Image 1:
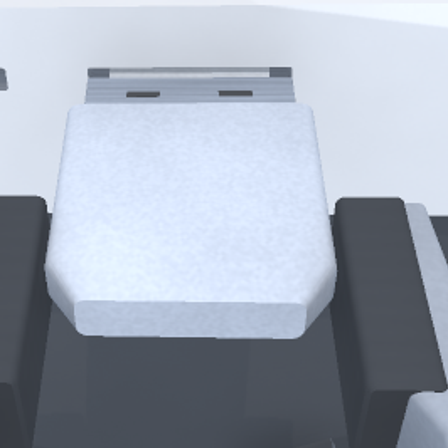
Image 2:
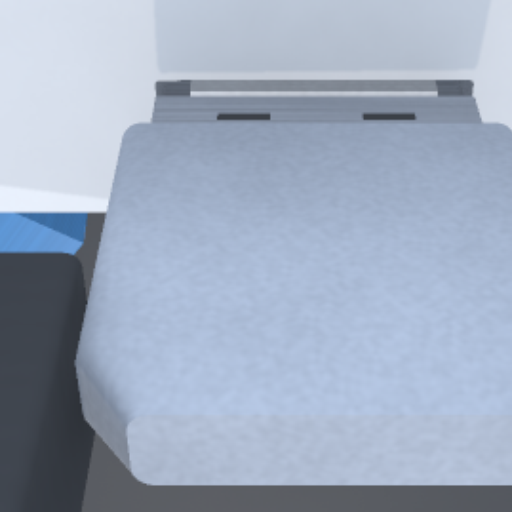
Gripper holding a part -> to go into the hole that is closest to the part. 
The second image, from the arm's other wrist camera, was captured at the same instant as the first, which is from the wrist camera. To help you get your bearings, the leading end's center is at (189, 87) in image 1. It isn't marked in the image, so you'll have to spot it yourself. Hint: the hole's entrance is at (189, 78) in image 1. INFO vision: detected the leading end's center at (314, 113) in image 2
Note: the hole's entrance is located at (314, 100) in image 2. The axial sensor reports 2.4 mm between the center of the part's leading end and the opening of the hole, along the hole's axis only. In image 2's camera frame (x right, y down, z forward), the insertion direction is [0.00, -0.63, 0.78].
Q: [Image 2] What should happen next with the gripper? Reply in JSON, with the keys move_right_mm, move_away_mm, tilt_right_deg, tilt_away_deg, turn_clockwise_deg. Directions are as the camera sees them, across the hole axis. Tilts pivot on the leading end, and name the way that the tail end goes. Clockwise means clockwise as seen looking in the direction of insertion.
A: {"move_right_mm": 0.0, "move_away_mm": -0.2, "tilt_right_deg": 0, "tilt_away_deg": 0, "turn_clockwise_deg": 0}
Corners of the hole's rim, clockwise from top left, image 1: (87, 67), (292, 66), (290, 89), (89, 90)
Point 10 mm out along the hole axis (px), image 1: (188, 118)
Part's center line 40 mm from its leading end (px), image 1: (189, 281)
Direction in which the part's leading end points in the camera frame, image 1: [0.06, -0.66, 0.74]
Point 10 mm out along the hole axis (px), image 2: (317, 151)
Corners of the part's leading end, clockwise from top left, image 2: (155, 94), (474, 94), (470, 130), (157, 130)
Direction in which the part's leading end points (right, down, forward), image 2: [0.00, -0.63, 0.78]
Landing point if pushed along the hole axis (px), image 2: (313, 101)
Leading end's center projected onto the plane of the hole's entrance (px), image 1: (189, 77)
